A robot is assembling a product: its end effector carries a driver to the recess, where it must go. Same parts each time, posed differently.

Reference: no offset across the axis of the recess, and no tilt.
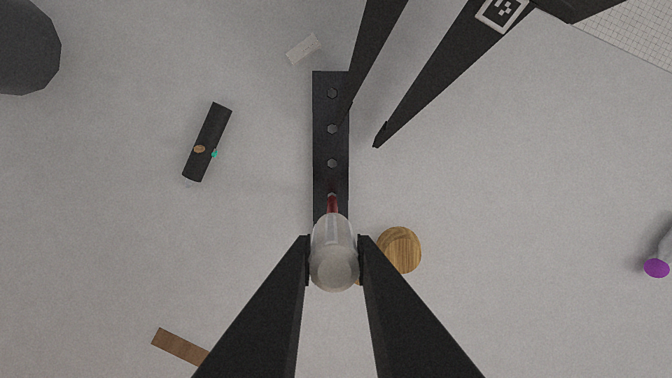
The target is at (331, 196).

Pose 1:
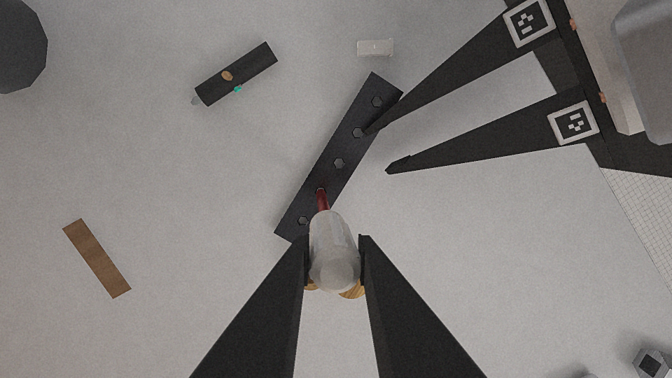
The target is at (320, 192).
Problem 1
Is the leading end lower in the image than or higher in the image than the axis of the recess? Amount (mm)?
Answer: 0.1 mm higher

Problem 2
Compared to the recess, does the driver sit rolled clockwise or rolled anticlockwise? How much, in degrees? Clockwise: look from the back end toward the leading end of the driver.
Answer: 8.8° anticlockwise

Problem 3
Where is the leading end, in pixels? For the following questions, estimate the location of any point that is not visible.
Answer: (320, 193)

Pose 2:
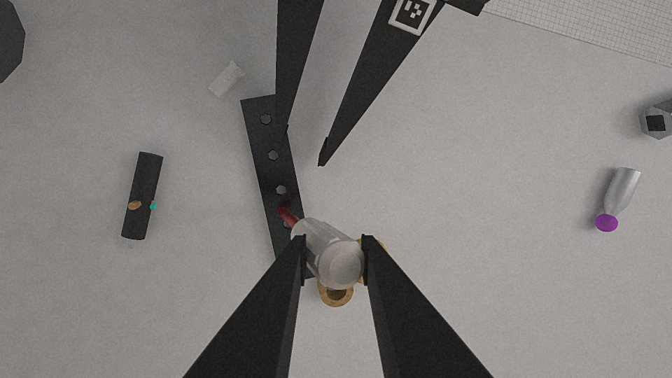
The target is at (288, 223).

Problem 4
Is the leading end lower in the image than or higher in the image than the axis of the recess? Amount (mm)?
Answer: 9.9 mm higher

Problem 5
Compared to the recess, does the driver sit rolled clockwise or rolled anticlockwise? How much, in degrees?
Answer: 3.1° clockwise

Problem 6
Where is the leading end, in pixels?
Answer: (281, 210)

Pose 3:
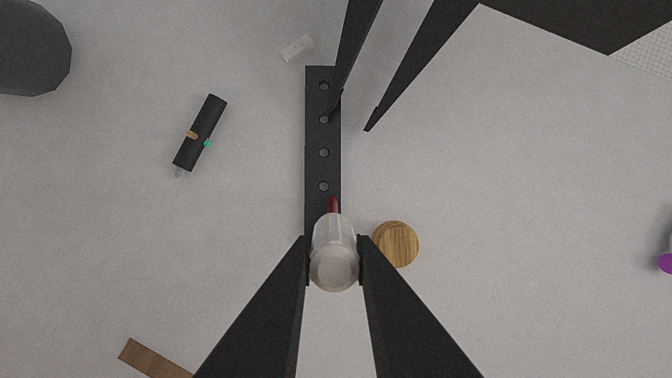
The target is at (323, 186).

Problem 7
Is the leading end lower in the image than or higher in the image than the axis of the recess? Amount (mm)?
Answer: 9.5 mm lower

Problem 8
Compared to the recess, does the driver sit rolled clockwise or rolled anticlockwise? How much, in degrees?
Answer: 10.9° clockwise

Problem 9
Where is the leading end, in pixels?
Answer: (331, 199)

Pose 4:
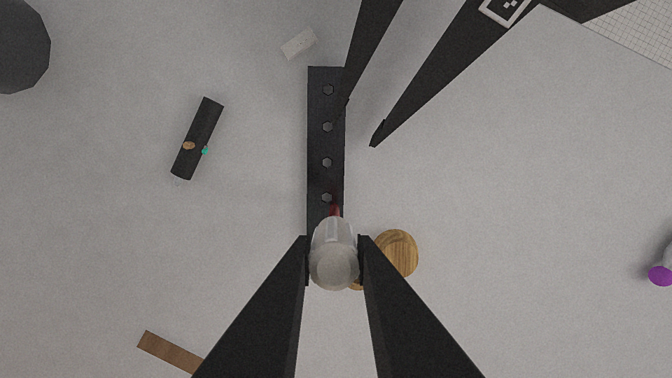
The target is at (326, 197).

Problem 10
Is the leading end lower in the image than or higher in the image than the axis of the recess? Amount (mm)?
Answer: 7.2 mm lower

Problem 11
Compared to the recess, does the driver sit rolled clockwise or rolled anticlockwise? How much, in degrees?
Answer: 0.9° anticlockwise

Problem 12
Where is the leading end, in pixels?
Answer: (334, 207)

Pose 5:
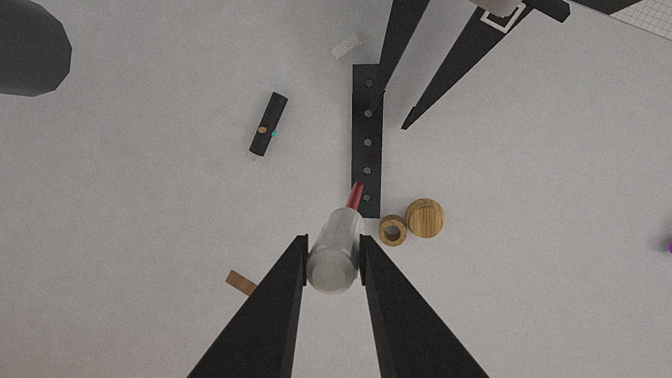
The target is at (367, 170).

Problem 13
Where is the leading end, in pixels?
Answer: (358, 185)

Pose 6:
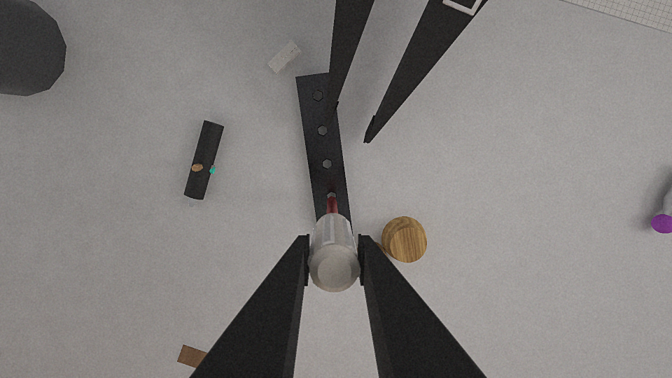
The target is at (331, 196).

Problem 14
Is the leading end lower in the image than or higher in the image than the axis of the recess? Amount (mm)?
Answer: 0.1 mm lower

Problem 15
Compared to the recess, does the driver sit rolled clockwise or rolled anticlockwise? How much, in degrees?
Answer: 0.0°

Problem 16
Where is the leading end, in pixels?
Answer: (331, 200)
